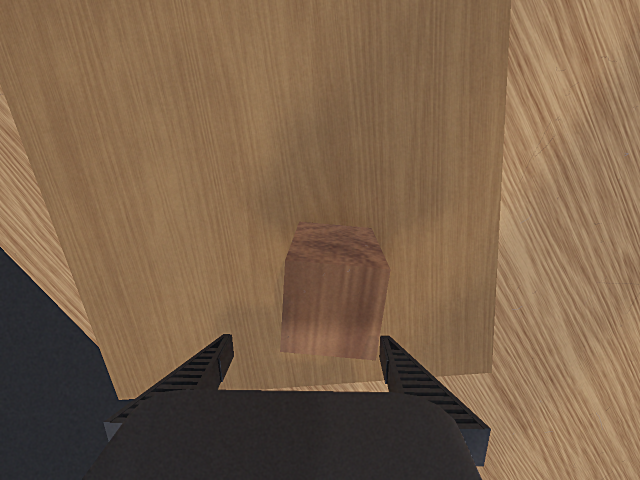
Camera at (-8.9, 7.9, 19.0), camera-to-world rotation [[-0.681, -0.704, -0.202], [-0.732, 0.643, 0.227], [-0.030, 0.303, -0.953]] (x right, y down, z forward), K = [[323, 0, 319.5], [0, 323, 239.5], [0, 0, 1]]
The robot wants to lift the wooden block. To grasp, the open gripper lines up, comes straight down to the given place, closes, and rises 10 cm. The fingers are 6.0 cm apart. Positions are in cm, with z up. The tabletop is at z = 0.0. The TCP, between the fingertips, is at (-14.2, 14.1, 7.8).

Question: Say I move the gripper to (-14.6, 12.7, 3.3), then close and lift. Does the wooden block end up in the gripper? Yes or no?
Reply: Yes

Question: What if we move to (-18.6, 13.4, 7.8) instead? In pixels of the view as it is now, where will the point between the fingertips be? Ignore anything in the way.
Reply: (387, 402)

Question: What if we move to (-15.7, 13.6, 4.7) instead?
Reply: (338, 321)

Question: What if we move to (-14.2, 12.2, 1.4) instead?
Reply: (337, 259)

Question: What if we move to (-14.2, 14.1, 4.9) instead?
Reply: (310, 310)

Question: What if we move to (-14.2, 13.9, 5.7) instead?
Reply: (311, 316)

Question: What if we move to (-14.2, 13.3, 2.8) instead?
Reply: (322, 282)

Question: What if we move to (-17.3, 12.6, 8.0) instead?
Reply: (384, 376)
